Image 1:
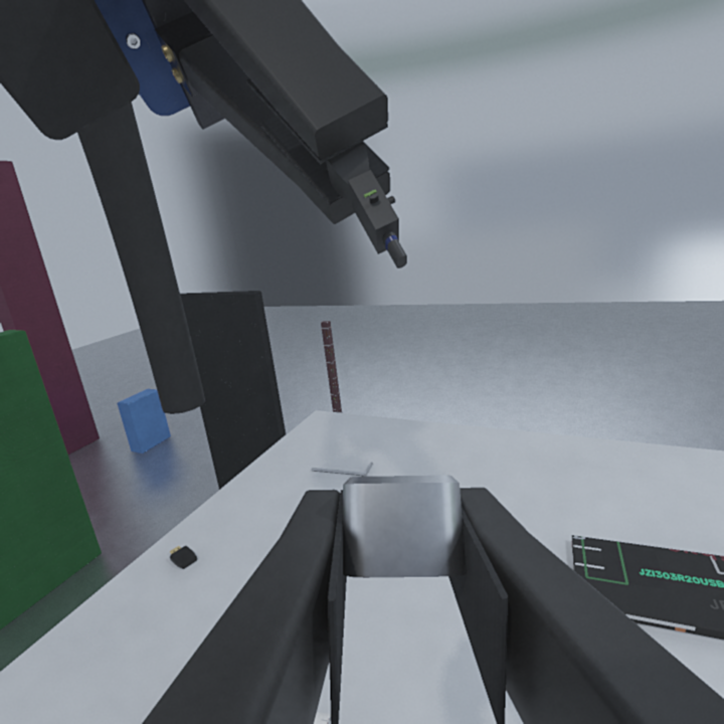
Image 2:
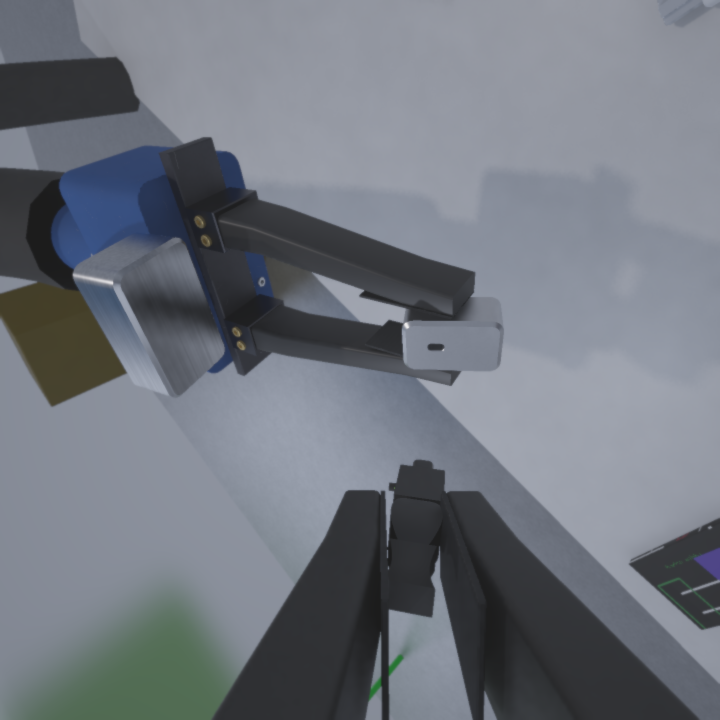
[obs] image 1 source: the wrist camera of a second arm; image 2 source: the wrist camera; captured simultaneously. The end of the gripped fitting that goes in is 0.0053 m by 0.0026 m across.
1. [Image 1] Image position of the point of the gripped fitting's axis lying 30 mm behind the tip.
(345, 161)
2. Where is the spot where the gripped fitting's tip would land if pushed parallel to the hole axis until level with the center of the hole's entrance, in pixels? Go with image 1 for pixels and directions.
(411, 477)
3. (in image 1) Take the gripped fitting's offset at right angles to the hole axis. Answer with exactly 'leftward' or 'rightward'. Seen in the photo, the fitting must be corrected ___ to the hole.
leftward
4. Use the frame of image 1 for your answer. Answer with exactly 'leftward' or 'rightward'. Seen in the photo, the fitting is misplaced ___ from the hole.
rightward
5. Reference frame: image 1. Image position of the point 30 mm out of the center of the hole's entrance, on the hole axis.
(390, 333)
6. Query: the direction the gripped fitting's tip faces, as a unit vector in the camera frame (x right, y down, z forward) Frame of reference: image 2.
[0.19, -0.25, 0.95]
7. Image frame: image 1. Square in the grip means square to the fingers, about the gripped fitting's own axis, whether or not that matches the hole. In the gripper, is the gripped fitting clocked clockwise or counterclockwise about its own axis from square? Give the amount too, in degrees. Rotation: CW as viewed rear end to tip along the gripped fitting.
Clockwise, 4°
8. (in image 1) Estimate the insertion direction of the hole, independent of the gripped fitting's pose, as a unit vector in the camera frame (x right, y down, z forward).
[0.01, 0.96, -0.29]
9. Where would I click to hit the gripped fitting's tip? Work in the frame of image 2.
(423, 464)
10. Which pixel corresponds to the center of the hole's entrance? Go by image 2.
(435, 347)
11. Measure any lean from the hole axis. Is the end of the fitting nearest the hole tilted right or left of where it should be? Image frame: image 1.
right
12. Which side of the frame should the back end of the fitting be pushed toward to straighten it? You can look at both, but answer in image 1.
Right
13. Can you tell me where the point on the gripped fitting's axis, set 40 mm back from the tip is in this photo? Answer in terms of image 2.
(410, 568)
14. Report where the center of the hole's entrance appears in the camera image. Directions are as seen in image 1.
(395, 478)
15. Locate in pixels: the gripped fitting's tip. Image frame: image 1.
(402, 262)
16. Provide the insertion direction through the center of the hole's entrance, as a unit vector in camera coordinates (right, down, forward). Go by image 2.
[0.17, -0.63, 0.76]
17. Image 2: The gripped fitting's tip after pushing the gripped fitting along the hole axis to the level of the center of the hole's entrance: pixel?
(431, 354)
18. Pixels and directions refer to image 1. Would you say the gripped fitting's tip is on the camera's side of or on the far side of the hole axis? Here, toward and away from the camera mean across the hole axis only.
Camera's side
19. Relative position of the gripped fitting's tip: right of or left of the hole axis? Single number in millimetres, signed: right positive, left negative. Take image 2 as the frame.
-1.2
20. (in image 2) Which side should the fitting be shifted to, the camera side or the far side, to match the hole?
The camera side, 3.2 mm.
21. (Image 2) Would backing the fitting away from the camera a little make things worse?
Yes
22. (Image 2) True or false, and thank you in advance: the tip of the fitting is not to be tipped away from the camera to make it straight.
True
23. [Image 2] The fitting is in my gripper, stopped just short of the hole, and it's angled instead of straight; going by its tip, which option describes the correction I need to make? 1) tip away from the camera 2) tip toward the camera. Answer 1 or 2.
2
